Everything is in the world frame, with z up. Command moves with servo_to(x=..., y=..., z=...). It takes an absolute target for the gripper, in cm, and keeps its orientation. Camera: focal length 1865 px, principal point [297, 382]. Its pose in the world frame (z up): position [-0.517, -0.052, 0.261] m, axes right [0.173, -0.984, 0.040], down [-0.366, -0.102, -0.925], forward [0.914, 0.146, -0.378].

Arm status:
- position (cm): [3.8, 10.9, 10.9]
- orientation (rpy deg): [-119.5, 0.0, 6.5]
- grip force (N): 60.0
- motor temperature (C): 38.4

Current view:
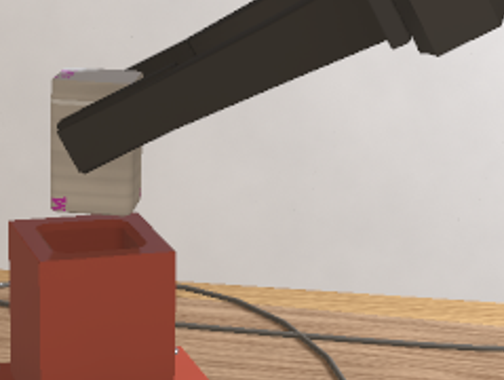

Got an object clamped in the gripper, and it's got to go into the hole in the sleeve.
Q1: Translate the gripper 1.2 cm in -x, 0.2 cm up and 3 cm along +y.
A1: servo_to(x=2.6, y=13.9, z=11.1)
